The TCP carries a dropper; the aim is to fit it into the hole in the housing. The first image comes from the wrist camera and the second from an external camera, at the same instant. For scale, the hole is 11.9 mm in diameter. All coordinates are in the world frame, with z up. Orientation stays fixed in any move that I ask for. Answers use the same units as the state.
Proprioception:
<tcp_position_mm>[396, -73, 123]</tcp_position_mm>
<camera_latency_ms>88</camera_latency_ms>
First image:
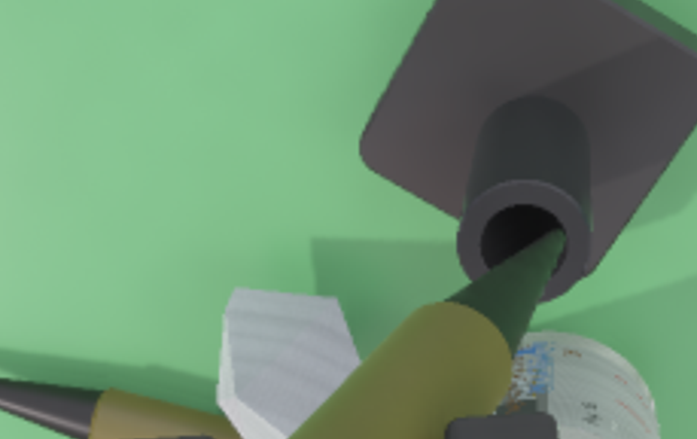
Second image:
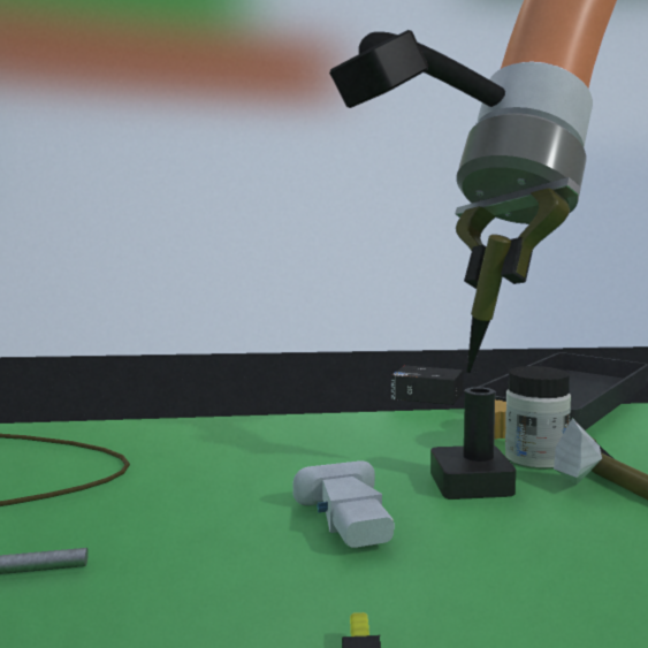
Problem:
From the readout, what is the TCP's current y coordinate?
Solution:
-73 mm
